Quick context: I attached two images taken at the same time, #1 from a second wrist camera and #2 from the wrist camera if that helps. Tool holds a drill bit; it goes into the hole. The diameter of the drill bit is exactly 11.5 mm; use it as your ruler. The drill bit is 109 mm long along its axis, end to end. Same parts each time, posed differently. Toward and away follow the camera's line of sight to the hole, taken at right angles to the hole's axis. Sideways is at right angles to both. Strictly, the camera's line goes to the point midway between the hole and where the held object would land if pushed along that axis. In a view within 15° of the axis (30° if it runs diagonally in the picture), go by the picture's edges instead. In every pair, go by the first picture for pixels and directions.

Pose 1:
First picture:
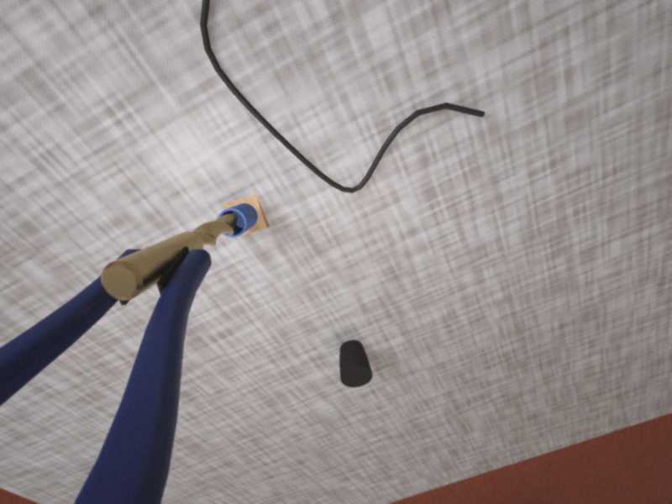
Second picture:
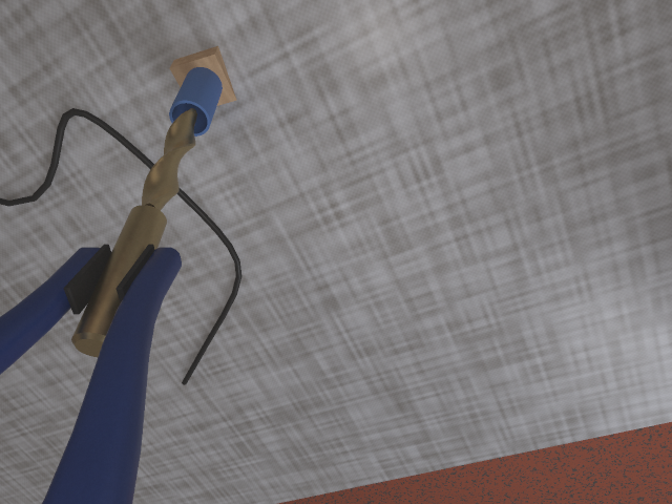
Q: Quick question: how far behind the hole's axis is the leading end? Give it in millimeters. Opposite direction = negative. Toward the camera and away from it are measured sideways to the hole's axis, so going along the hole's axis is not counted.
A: 0
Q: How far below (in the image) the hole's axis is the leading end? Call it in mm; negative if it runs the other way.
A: 0
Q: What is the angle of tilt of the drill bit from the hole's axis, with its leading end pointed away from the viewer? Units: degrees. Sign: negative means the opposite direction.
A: 0
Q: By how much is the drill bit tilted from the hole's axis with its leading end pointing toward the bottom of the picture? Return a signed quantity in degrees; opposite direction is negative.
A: 0
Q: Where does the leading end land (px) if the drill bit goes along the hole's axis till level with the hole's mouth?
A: (231, 223)
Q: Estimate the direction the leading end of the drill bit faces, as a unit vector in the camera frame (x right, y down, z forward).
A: [0.00, -0.23, 0.97]

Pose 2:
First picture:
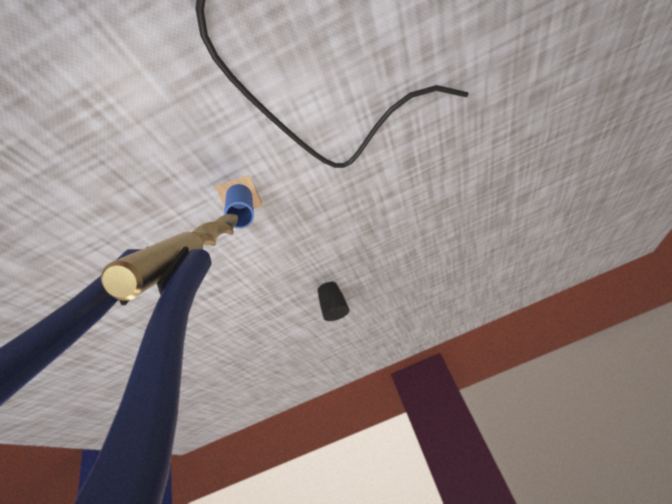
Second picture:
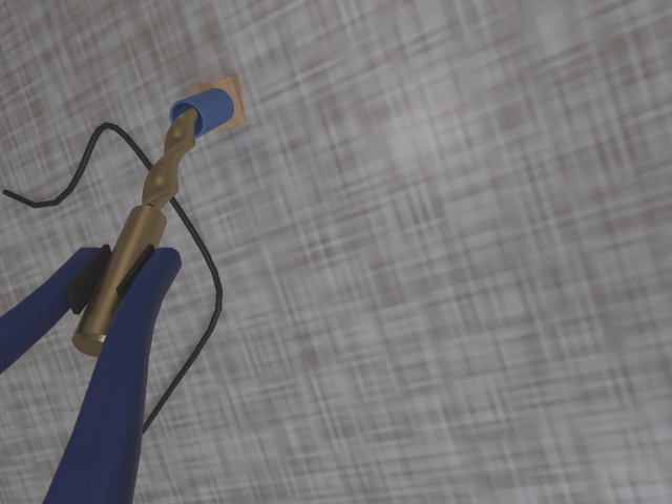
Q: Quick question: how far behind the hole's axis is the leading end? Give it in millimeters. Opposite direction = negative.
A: 2
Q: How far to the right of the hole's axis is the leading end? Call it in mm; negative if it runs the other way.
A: -4
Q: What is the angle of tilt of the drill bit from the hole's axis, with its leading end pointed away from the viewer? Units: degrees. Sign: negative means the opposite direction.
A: 16
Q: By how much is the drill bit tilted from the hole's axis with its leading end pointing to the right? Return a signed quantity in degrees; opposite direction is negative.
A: 15
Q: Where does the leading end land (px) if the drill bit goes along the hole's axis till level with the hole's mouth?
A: (231, 219)
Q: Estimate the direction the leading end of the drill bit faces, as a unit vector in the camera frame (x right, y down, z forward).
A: [0.00, -0.23, 0.97]

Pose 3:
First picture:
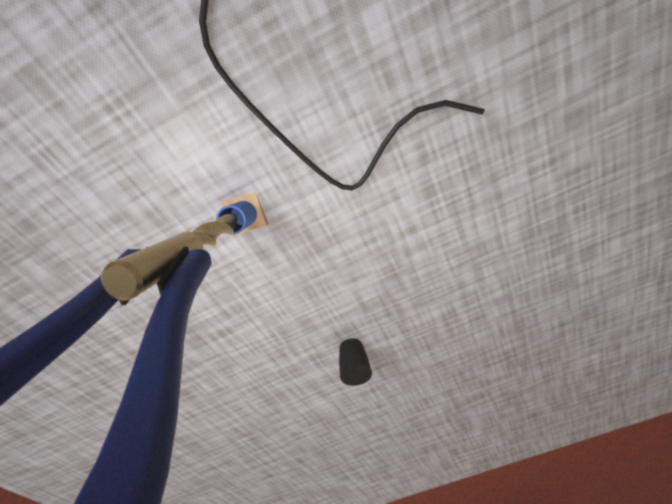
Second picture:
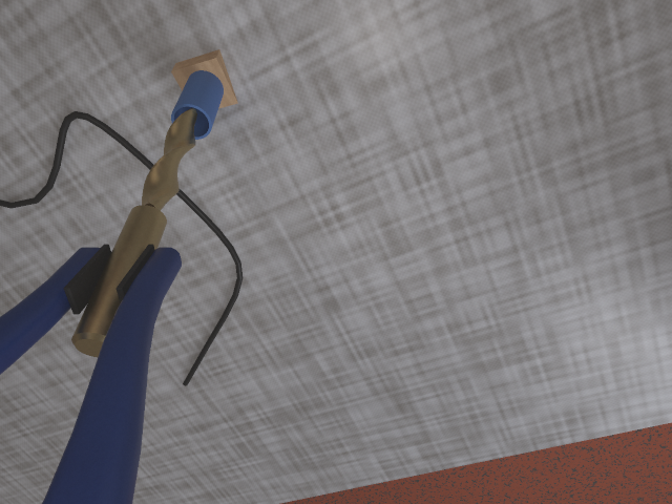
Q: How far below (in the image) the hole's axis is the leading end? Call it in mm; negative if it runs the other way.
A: 2
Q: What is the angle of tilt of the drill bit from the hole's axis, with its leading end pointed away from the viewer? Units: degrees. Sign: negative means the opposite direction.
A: 0
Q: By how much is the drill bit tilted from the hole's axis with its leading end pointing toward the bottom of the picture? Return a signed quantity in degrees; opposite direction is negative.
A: 0
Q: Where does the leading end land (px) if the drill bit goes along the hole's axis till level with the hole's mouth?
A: (231, 223)
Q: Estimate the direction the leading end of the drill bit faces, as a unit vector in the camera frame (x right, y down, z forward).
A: [0.00, -0.23, 0.97]
